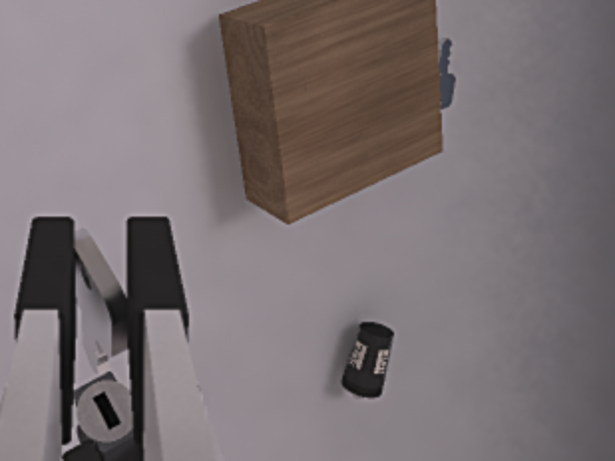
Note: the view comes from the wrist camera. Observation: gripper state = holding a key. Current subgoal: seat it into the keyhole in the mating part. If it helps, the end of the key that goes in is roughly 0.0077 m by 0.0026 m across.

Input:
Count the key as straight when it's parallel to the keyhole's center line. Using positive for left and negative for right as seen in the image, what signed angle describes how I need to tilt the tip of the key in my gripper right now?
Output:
-5°
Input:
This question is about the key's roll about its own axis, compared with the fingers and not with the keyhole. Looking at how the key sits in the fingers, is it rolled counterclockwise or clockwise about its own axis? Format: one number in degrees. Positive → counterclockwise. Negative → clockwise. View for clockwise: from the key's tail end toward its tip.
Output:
27
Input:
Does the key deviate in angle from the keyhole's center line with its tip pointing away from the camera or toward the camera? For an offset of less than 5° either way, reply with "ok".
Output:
ok
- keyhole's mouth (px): (106, 410)
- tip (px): (97, 364)
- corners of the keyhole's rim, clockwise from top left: (92, 397), (104, 391), (121, 423), (109, 430)
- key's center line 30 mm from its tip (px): (95, 286)
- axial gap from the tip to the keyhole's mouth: 22.3 mm
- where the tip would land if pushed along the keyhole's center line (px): (106, 409)
